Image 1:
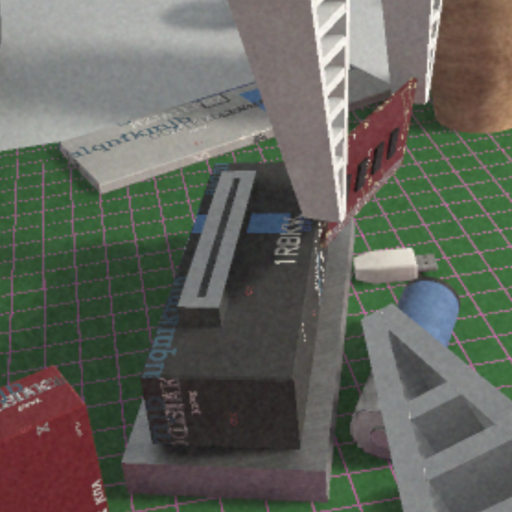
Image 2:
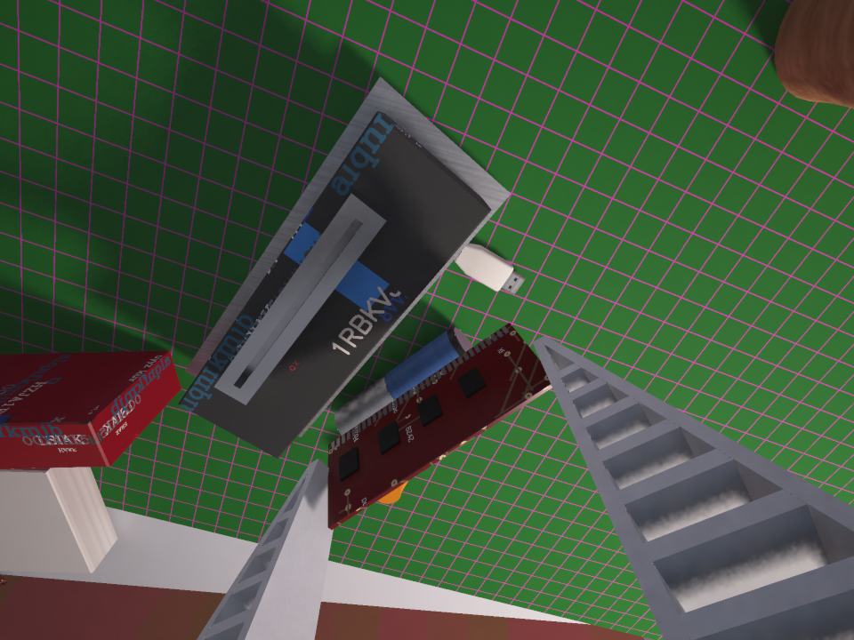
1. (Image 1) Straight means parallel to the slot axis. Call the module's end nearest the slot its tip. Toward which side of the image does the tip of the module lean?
Left
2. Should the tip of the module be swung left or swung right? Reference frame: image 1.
It should be swung right.
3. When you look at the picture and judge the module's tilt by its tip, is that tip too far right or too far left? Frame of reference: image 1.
The tip is too far left.
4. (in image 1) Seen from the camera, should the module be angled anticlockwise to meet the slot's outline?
Yes
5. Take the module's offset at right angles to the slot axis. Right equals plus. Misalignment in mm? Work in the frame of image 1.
43.6 mm
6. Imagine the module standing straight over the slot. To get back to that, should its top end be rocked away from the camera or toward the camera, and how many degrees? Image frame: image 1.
Toward the camera, 3 degrees.
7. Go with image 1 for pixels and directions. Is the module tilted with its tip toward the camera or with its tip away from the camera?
It's tilted 3° with its tip toward the camera.
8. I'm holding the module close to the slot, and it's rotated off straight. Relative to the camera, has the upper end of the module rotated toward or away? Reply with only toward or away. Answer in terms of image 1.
away
